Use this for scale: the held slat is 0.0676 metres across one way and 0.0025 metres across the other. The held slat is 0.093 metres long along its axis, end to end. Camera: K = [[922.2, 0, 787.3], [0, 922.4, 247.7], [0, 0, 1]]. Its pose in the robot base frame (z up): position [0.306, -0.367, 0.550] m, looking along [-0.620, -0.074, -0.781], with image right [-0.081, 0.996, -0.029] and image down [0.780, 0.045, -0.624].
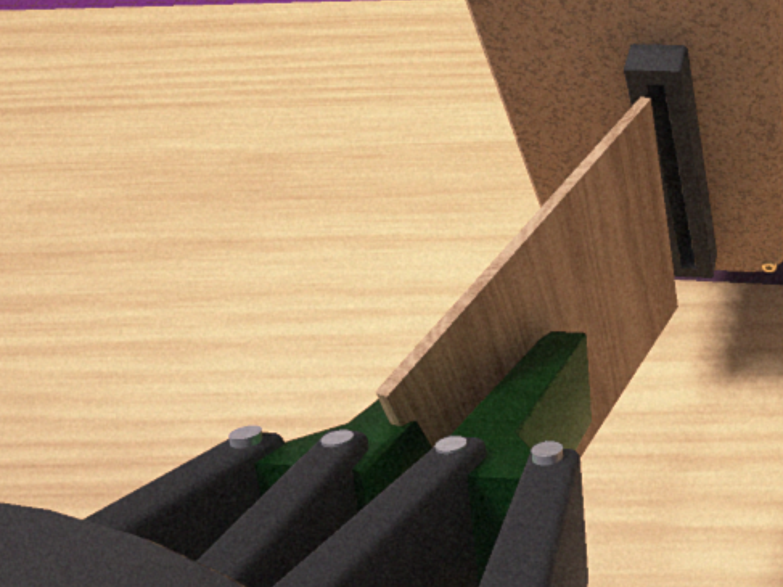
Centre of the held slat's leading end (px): (661, 211)
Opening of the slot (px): (673, 187)
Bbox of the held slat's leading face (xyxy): [641, 98, 678, 305]
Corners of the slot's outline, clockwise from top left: (646, 84), (663, 85), (695, 268), (682, 267)
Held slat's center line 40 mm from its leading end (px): (582, 318)
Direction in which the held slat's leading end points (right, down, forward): [0.35, -0.63, 0.70]
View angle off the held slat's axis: 48°
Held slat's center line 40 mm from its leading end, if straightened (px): (632, 344)
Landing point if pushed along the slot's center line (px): (666, 188)
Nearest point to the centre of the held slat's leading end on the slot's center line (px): (668, 210)

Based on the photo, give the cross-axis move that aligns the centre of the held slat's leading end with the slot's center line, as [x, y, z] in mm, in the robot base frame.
[0.0, 1.9, 0.7]

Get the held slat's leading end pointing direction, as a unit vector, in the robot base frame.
[-0.95, 0.27, -0.16]

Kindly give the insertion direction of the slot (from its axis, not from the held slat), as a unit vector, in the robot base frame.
[-1.00, 0.00, 0.00]

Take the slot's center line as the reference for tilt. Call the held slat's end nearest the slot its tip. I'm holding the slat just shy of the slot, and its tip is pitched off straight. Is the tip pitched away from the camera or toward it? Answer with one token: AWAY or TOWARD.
AWAY

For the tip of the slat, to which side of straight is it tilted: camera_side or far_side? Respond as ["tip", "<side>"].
["tip", "far_side"]

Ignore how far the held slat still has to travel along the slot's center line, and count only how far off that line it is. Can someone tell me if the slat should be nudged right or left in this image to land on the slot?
It should be nudged right.

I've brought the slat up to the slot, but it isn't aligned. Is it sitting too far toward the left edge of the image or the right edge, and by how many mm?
The left edge, 2 mm

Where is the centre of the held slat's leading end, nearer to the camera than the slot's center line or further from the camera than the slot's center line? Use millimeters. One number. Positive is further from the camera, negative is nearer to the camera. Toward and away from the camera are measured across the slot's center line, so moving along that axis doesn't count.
1

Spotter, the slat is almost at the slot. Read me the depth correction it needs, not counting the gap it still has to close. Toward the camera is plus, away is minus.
+1 mm

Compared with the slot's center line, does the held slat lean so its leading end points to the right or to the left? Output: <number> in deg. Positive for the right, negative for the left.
18

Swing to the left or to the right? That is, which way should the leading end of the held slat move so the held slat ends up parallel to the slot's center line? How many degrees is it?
Left, 18°

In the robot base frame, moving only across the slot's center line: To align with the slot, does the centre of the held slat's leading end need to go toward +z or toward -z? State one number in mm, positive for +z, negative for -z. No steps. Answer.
1
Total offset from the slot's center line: 2 mm
